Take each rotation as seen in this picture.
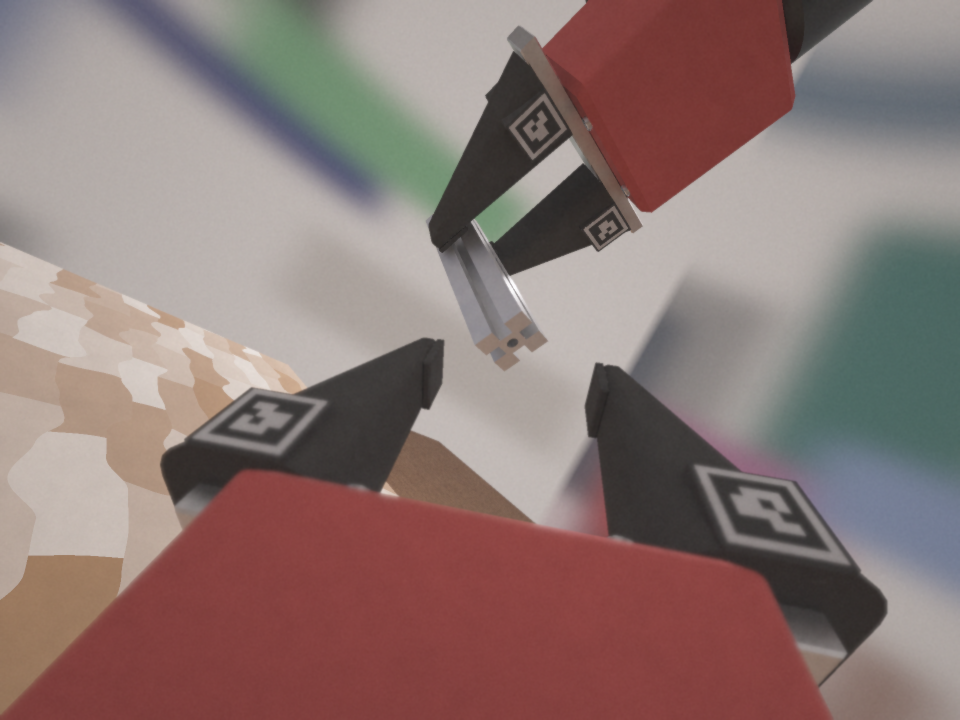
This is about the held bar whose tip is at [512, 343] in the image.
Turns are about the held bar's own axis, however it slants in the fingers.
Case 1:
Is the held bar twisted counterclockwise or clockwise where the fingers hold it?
clockwise
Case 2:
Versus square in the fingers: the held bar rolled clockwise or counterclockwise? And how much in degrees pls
clockwise, 5°
